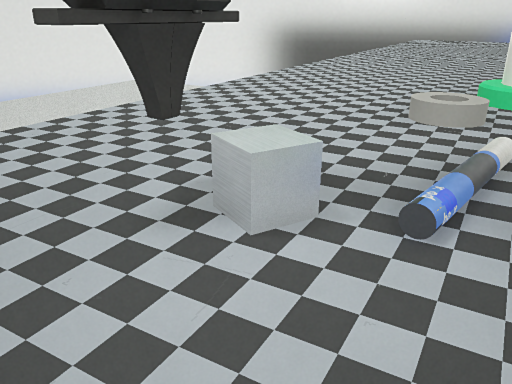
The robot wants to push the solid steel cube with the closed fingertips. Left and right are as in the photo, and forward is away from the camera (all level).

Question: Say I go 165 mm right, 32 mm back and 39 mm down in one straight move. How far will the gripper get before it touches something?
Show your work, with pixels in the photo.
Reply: Path of the gripper's tip: (164, 117) to (494, 213)
Height above the table: 37 mm to -2 mm
After 48 mm, a finger hits the solid steel cube at (250, 128).
Answer: About 48 mm
